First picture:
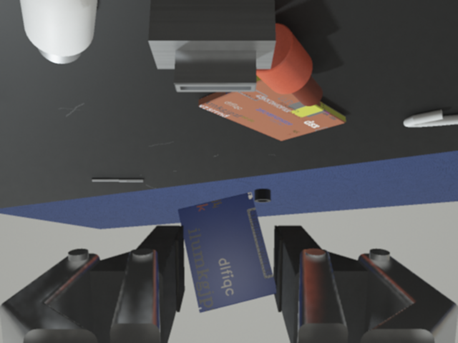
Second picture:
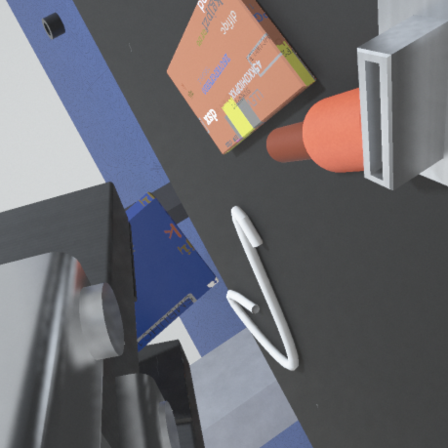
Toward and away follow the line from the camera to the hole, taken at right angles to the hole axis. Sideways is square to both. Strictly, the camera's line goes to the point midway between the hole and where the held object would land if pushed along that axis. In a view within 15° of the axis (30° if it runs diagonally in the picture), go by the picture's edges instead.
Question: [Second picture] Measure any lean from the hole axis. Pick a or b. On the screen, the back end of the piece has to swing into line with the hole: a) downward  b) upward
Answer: b
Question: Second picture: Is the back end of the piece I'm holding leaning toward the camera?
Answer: No.
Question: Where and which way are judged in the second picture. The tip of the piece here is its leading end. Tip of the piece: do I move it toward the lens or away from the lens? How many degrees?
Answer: Away from the lens, 10°
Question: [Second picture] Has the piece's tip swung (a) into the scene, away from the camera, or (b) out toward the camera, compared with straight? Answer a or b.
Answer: b
